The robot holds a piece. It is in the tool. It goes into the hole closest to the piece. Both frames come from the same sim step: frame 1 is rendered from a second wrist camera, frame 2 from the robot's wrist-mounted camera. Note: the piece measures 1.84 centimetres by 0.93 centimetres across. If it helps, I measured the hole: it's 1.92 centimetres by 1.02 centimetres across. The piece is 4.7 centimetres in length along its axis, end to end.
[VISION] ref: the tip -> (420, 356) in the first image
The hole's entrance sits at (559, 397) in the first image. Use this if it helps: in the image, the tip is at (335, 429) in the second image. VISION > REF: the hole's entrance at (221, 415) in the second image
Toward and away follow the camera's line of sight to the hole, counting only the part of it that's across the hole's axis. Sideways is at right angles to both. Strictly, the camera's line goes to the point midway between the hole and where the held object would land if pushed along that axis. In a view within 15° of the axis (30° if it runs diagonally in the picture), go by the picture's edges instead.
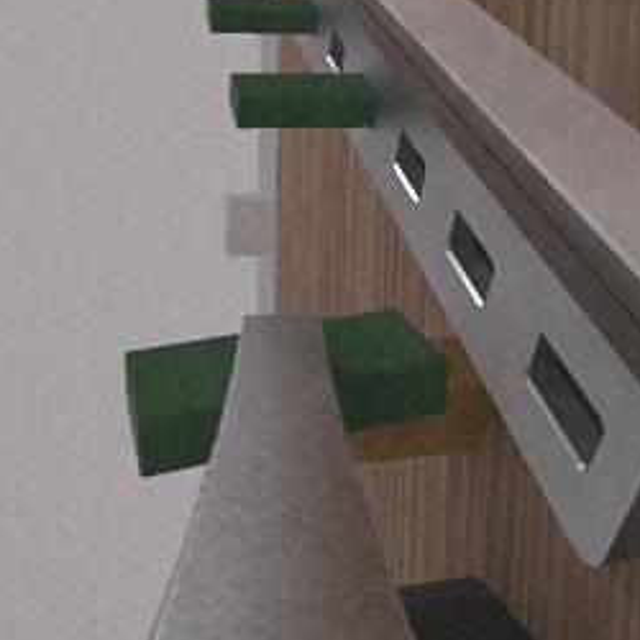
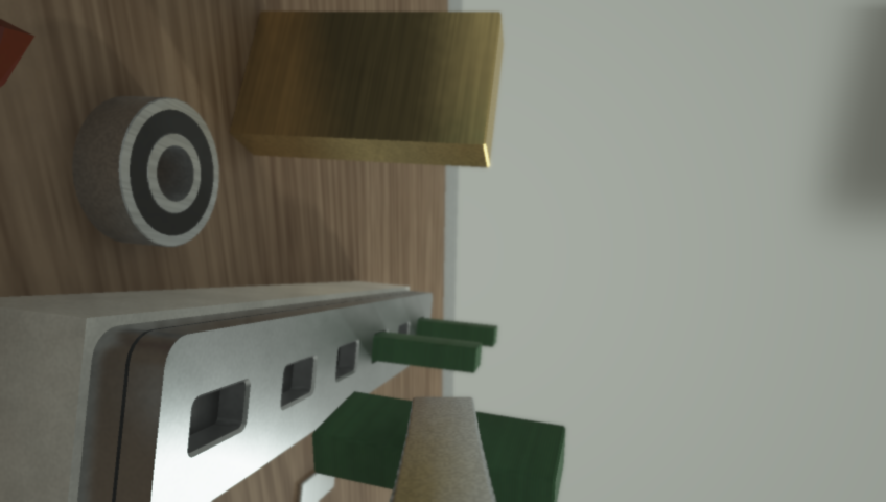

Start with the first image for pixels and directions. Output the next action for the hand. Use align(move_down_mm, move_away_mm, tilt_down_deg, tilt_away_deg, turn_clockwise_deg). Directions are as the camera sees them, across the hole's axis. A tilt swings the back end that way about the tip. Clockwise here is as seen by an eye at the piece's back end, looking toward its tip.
align(8.1, -3.9, -5, 4, 16)
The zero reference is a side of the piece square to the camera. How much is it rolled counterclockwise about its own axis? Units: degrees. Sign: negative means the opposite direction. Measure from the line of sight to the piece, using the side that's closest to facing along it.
-35
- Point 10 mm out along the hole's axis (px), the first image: (502, 403)
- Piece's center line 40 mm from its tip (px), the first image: (177, 402)
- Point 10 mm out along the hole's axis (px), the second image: (267, 422)
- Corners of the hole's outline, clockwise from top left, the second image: (194, 400), (249, 380), (244, 427), (188, 455)
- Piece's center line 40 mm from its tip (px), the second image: (523, 465)
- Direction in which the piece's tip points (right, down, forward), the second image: [-0.95, -0.07, 0.30]
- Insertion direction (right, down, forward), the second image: [-0.98, -0.08, 0.19]
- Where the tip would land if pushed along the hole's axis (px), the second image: (243, 415)
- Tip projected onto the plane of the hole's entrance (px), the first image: (536, 347)
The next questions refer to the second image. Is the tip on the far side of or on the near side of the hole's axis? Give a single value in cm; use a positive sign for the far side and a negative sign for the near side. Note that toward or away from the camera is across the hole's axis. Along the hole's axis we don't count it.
0.9
